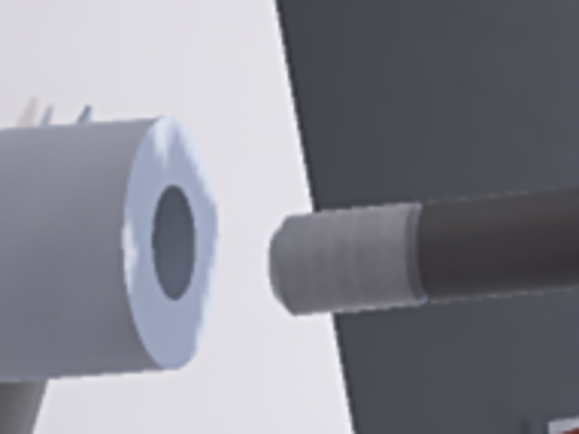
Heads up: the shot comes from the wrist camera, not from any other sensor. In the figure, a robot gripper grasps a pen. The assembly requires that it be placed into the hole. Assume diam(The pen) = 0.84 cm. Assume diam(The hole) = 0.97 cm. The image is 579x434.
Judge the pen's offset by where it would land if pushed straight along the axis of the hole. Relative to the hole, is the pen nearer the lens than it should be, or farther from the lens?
Nearer

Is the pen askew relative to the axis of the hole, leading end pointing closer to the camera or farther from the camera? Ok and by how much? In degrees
1.9 deg farther

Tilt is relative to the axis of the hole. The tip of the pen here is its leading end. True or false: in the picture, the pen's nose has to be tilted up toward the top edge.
True

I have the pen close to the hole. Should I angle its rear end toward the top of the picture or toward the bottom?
Bottom

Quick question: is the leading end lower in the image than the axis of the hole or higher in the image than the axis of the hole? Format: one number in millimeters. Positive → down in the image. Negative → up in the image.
3

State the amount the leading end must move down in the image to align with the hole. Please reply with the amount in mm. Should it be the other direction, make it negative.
-3
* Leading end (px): (281, 266)
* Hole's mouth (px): (174, 242)
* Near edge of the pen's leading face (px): (268, 268)
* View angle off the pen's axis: 70.4 deg
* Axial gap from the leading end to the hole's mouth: 10 mm
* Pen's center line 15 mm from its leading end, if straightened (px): (462, 253)
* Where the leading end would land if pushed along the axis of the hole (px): (165, 275)
